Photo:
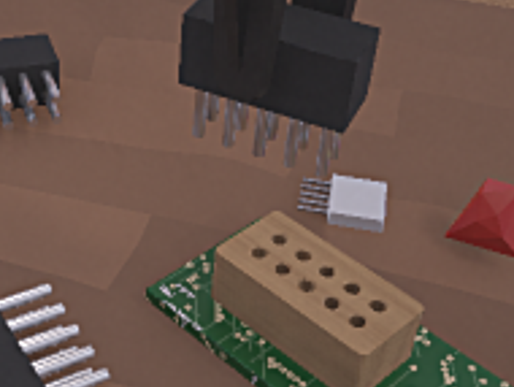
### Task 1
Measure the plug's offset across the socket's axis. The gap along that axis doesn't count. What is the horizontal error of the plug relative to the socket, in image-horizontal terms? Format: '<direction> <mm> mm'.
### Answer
left 18.0 mm
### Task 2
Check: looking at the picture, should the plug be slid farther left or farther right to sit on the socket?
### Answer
Farther right
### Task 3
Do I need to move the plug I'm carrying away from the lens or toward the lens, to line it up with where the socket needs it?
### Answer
I need to move it toward the lens.
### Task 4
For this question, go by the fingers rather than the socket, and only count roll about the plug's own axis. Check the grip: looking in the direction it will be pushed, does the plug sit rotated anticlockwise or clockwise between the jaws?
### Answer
It sits rotated anticlockwise between the jaws.
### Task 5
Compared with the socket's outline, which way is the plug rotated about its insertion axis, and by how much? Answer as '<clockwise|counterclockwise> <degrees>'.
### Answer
counterclockwise 20
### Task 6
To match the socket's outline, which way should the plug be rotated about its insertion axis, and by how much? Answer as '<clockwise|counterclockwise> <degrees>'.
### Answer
clockwise 20
